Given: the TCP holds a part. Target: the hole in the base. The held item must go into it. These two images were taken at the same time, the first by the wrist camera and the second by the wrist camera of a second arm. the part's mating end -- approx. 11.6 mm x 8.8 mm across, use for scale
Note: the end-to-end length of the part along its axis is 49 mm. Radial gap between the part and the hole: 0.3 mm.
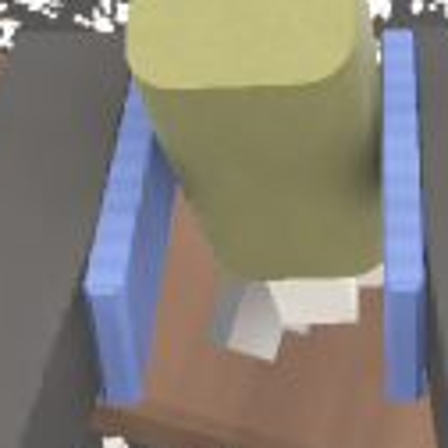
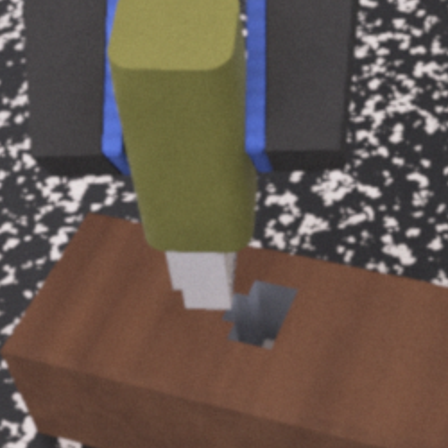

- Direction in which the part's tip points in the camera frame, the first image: [0.07, 0.52, 0.85]
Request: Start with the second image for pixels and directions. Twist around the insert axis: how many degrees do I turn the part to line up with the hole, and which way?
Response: 16°, clockwise
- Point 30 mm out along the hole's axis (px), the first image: (226,191)
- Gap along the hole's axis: 9 mm
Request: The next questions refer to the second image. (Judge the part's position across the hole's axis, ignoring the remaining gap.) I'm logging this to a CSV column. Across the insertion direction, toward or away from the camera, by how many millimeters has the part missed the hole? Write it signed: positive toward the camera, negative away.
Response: -1
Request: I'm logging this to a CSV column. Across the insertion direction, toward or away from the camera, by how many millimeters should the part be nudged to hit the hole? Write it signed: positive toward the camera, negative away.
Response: 1
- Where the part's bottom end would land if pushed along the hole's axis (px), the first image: (325,287)
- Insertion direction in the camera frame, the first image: [0.01, 0.44, 0.90]
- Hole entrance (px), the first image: (257,289)
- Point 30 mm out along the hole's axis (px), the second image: (238,172)
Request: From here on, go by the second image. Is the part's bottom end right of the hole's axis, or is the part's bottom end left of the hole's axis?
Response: Left
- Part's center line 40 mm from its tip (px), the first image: (260,52)
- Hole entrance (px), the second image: (263,314)
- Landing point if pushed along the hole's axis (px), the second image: (220,315)
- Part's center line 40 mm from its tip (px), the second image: (182,80)
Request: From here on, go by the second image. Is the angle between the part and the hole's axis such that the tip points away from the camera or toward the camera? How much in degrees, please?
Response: Away, 6°
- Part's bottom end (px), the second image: (212,277)
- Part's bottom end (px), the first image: (321,261)
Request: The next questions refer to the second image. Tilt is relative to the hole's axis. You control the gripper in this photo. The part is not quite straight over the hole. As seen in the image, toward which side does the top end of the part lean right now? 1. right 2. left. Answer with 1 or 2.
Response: 1
